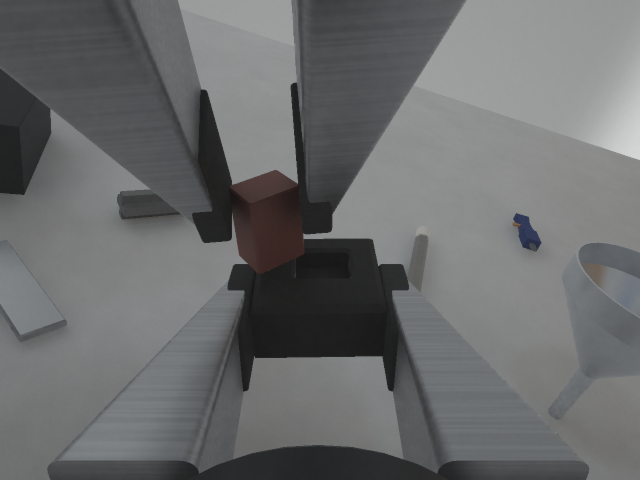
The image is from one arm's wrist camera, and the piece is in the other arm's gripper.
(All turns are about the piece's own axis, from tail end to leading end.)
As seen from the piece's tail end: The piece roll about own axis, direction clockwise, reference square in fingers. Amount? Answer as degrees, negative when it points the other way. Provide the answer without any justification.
-32
